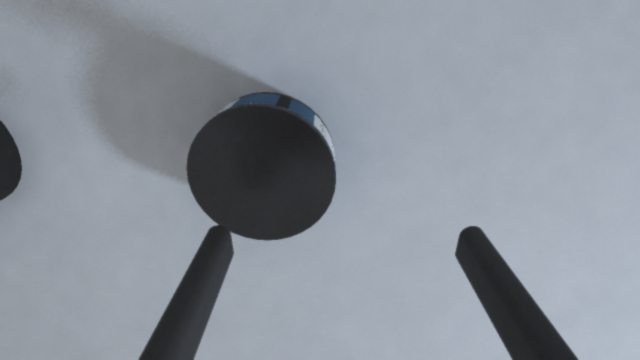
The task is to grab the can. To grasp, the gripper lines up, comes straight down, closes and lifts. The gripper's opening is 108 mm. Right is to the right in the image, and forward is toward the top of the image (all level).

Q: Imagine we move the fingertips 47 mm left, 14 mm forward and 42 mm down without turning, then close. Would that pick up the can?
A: Yes

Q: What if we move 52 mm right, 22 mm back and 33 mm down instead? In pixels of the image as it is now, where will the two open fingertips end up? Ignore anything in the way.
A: [336, 238] and [516, 238]

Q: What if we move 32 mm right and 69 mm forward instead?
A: [294, 100] and [571, 99]

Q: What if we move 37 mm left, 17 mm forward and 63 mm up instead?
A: [46, 326] and [416, 328]
